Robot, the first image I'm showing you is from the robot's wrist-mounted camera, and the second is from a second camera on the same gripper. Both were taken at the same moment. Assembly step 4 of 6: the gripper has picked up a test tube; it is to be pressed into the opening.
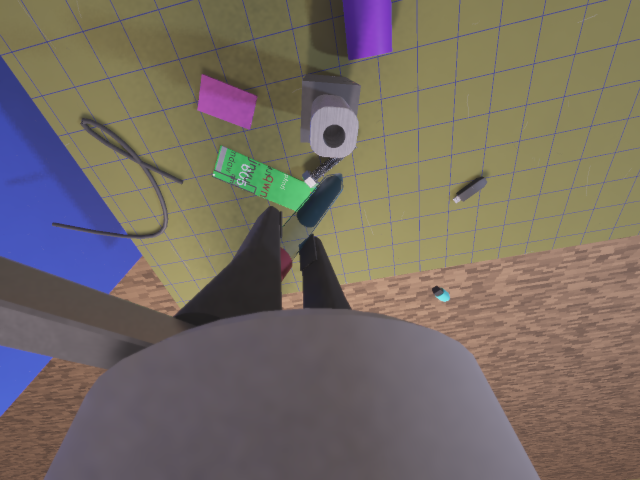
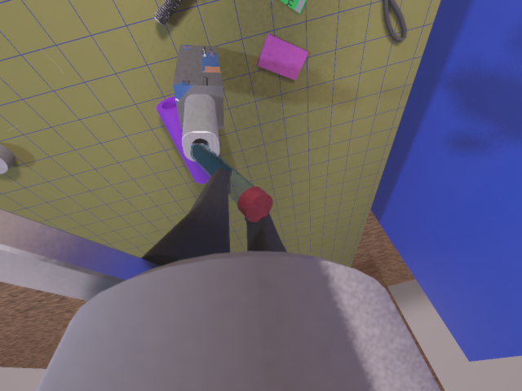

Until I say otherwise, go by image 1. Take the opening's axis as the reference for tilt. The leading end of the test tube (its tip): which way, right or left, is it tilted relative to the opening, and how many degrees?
Right, 26.6°
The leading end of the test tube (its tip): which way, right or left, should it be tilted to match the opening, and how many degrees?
Left, 26.6°
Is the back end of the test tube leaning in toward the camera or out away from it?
away
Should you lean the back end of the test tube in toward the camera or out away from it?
toward
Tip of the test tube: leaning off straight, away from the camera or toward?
Toward
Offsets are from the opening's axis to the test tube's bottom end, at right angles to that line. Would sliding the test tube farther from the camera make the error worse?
Yes
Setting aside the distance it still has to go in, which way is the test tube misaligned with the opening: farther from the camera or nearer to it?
Farther
